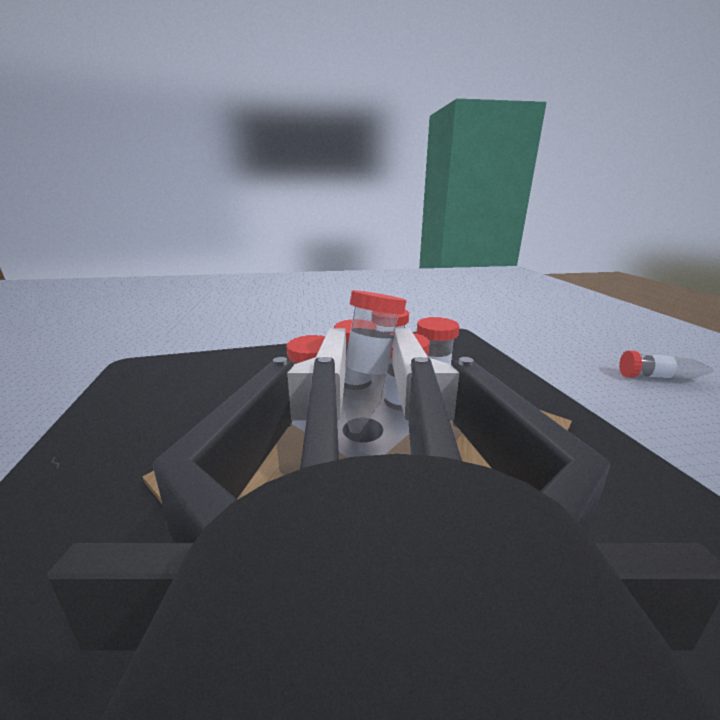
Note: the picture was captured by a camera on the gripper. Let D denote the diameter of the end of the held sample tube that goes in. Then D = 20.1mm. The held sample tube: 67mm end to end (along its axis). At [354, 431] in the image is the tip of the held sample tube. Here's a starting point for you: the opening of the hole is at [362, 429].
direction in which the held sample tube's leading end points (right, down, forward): [-0.17, 0.96, 0.23]
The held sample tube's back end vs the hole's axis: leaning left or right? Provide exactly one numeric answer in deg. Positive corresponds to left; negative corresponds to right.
-10
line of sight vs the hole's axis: 53 deg
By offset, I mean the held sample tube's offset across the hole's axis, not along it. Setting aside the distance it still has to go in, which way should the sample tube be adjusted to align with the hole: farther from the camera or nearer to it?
Farther
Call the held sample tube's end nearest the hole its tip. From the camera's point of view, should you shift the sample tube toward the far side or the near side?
The far side
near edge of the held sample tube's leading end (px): [354, 433]
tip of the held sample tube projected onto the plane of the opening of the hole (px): [354, 434]
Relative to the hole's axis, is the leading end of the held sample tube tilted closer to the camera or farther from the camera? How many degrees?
11 deg closer
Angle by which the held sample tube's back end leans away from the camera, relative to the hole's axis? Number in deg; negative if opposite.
11
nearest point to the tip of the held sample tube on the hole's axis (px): [363, 426]
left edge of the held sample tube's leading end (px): [349, 430]
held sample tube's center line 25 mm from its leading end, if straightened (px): [354, 386]
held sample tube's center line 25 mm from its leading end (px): [363, 383]
